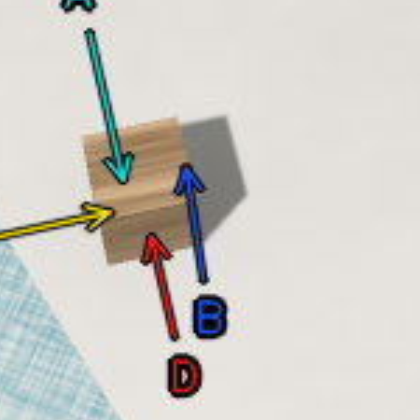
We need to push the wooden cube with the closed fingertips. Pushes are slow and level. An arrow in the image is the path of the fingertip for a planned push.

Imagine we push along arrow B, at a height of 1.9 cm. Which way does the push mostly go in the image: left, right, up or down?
up

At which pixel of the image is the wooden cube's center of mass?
(142, 191)

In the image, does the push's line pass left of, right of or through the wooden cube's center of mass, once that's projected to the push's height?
Right of it

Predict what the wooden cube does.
It slides, and turns counterclockwise by about 25° (seen from above).
